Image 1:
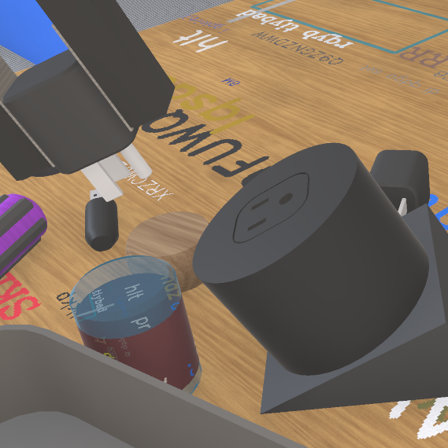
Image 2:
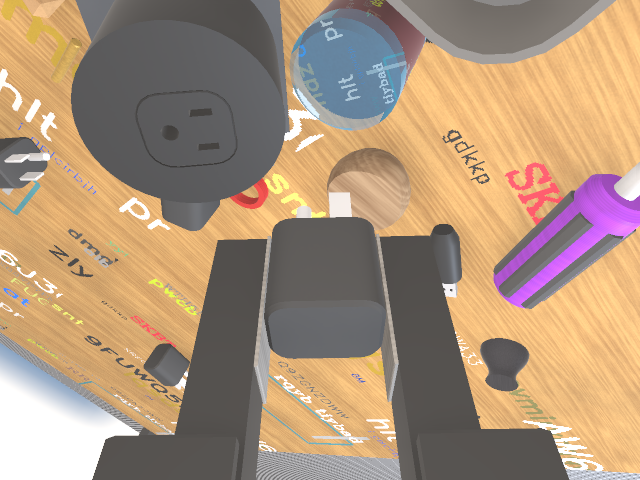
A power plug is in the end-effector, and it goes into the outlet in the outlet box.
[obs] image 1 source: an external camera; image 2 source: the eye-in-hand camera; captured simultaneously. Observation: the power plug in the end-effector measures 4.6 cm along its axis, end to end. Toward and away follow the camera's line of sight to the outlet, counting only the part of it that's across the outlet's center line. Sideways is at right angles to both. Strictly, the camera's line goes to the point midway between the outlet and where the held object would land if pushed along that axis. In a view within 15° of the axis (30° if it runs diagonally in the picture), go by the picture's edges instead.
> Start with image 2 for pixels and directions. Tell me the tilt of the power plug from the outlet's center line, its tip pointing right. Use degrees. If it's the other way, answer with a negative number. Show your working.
Tip at [322, 209]
30 mm back along its center line: [324, 282]
If it were straight, that would be at [336, 284]
The difference has a component of 12.8 px left
At about 3.69 px/mm, that's 12.8 / 3.69 = 3.5 mm
Its back end leans asin(3.5 / 30) = 7° that way, so its tip points right
Answer: 7
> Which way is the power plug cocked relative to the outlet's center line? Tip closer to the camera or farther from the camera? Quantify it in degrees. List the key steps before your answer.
Tip at [322, 209]
30 mm back along its center line: [324, 282]
If it were straight, that would be at [336, 284]
The difference has a component of 2.1 px closer to the camera
At about 2.37 px/mm, that's 2.1 / 2.37 = 0.9 mm
Its back end leans asin(0.9 / 30) = 2° that way, so its tip points farther from the camera
Answer: farther, 2°
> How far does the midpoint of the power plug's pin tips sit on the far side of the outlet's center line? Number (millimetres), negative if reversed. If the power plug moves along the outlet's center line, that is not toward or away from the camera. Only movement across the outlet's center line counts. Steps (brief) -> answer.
Image 2: tip at [322, 209], outlet at [188, 131]
Image 1: tip at [132, 182], outlet at [271, 207]
Let g be the gap along the axis, d the offset away from image 2's camera, and s the offset to the right in image 2
s ≈ 41.5 mm
In image 2 it looks 15.5 mm out along the axis: 0.55 g + 0.81 d - 0.21 s = 15.5
In image 1 it looks 36.2 mm out along the axis: 0.92 g + 0.35 d + 0.19 s = 36.2
Solving: g = 26.2 mm, d = 12.1 mm
Answer: 12.1
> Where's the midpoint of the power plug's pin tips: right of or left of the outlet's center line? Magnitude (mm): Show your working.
Tip at [322, 209], outlet at [188, 131]
Gap along the axis ≈ 26.5 mm
Pushed straight in, it lands at [313, 159]
Its miss has a component of 123.5 px right
Scale that way ≈ 2.98 px/mm
Offset = 123.5 / 2.98 = 41.4 mm
Answer: right, 41.4 mm
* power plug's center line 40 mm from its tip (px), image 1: [57, 86]
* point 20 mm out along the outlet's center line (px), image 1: [234, 162]
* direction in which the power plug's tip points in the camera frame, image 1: [0.41, 0.73, 0.54]
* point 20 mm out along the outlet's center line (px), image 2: [183, 169]
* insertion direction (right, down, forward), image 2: [-0.12, -0.72, 0.69]
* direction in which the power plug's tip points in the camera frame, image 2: [-0.01, -0.70, 0.72]
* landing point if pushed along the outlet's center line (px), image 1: [182, 235]
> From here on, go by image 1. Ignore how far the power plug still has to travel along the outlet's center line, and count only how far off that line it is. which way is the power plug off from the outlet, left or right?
left
